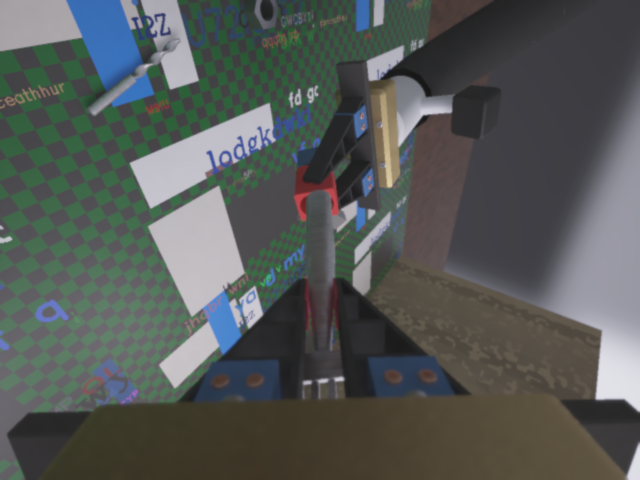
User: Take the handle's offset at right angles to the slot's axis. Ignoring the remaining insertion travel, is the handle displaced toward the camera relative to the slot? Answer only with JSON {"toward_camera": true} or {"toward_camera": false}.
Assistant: {"toward_camera": true}
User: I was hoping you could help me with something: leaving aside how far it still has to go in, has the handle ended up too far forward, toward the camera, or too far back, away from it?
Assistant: forward
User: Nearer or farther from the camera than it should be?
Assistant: nearer
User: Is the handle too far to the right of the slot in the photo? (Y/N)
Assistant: Y
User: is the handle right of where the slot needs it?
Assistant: yes
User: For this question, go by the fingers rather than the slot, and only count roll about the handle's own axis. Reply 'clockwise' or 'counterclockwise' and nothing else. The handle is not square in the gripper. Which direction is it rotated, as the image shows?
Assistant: counterclockwise
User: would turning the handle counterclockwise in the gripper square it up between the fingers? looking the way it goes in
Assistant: no
